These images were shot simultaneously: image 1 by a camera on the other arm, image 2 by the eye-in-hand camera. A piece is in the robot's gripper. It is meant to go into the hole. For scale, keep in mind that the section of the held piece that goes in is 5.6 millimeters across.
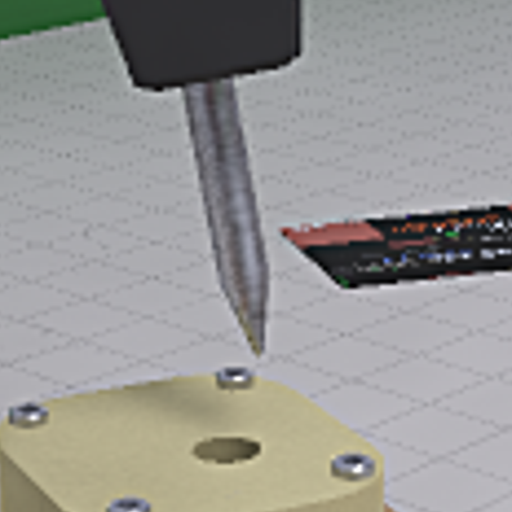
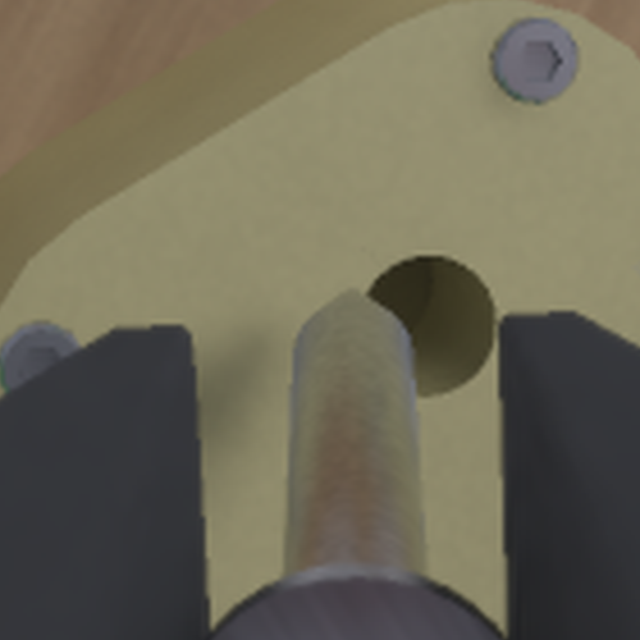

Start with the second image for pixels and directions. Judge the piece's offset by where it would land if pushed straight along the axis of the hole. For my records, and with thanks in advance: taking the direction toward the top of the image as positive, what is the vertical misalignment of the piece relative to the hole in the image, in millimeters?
+3 mm
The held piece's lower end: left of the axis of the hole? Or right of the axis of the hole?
left
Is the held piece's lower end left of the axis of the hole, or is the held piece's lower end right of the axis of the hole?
left
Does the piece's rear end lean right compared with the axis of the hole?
no
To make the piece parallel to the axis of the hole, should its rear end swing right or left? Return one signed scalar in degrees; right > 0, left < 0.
+11
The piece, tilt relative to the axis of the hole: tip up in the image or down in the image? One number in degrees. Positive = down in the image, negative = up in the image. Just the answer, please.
-11
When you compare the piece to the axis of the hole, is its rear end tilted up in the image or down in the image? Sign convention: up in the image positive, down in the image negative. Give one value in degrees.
-11
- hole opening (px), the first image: (226, 449)
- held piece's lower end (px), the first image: (259, 355)
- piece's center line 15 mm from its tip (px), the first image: (233, 220)
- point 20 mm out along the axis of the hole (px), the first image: (220, 275)
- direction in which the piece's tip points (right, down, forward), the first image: [0.18, 0.95, 0.25]
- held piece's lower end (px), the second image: (352, 295)
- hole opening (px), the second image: (427, 326)
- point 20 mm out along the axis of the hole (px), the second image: (523, 399)
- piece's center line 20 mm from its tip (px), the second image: (354, 454)
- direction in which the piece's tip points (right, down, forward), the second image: [0.04, -0.25, 0.97]
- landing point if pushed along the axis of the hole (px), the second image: (319, 268)
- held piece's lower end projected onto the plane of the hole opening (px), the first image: (261, 430)
